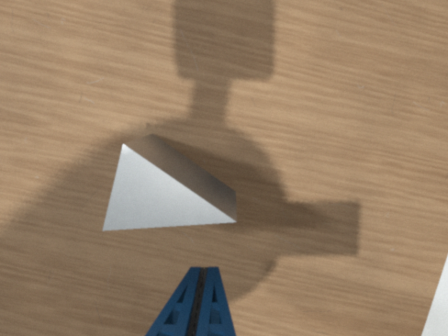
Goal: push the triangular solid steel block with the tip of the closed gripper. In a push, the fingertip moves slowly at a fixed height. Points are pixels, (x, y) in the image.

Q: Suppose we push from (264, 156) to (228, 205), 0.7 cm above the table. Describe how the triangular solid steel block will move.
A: It slides, and turns clockwise by about 35° (seen from above).

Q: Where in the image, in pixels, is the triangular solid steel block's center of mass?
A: (166, 185)

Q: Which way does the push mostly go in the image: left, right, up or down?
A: down
